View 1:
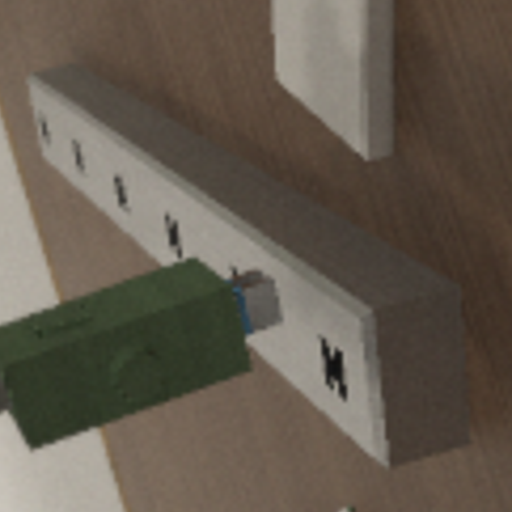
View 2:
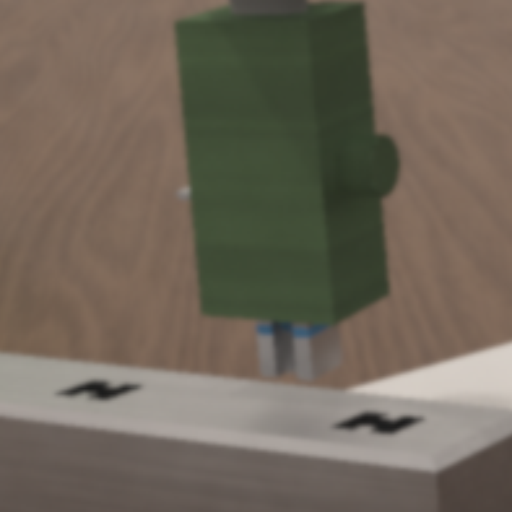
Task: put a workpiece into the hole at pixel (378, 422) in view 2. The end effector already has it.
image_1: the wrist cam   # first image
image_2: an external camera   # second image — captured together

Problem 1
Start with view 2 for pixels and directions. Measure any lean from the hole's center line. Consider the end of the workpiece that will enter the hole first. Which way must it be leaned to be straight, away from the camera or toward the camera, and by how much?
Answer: Toward the camera, 4°
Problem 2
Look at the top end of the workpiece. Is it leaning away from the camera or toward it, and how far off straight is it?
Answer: Toward the camera, 4 degrees
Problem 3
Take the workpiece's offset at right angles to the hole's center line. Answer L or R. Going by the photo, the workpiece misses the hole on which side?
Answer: L
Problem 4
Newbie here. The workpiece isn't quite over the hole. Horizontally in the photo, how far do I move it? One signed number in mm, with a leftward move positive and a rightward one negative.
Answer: -6.8 mm
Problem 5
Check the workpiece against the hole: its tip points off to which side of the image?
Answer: Right
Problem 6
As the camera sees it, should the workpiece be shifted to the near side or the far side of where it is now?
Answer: the near side
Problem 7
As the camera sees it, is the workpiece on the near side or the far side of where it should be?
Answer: the far side
